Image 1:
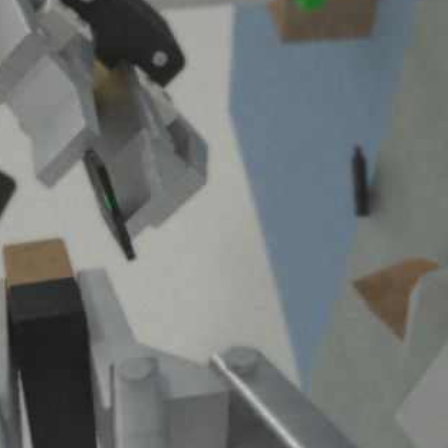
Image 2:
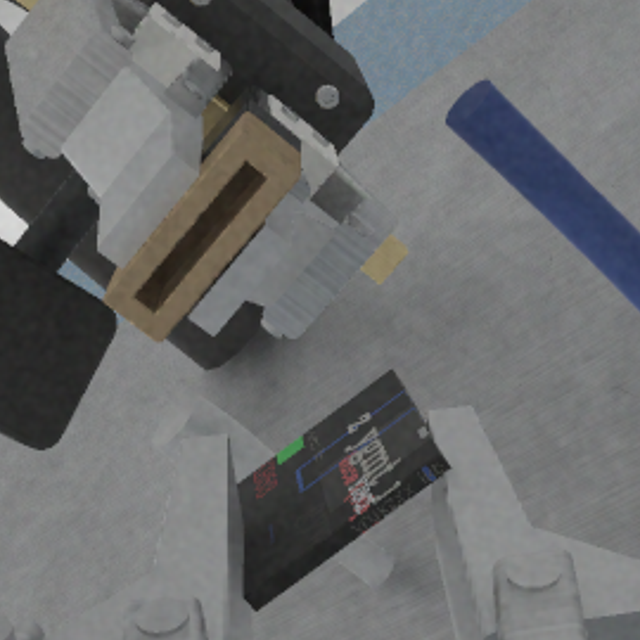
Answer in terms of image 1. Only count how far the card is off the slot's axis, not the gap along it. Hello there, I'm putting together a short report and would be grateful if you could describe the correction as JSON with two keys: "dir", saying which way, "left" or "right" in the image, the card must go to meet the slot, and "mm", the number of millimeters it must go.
{"dir": "left", "mm": 21.2}
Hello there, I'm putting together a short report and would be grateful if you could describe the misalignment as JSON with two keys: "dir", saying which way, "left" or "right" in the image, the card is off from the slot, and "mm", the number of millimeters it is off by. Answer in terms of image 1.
{"dir": "right", "mm": 21.2}
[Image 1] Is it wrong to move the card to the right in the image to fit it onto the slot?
Yes
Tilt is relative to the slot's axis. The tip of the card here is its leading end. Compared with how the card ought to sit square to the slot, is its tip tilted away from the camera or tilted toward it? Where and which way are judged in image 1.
Toward it
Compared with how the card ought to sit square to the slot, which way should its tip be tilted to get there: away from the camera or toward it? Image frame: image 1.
Away from the camera
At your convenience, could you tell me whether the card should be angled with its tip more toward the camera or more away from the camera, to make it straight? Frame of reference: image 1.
Away
